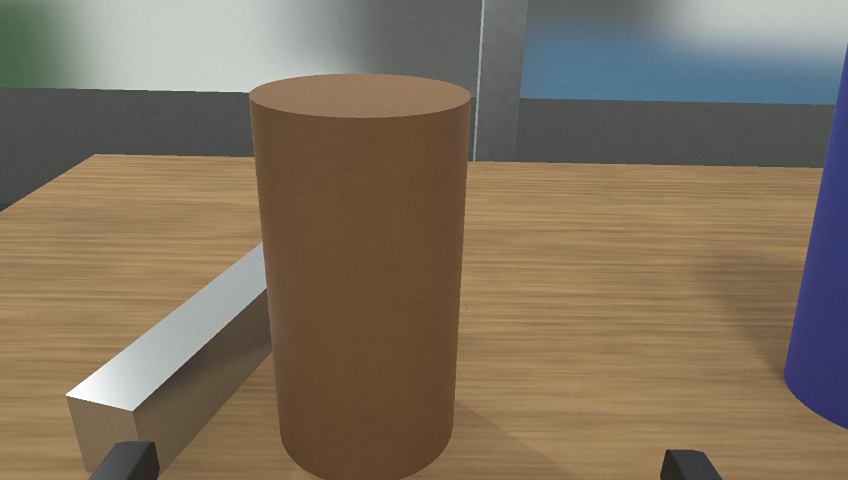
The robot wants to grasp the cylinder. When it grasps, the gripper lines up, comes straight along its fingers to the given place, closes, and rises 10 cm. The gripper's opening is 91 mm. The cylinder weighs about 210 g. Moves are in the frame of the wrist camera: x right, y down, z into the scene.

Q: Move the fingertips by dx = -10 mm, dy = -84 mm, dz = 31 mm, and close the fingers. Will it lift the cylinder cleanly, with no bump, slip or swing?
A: No.

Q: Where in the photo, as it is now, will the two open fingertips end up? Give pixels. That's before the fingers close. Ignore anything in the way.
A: (173, 41) and (570, 51)

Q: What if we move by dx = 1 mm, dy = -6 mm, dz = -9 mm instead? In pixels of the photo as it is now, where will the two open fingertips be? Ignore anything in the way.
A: (139, 436) and (687, 444)

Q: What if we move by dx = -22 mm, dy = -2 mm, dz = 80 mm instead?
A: (196, 357) and (491, 362)

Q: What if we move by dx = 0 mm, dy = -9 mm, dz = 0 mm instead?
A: (157, 408) and (662, 416)
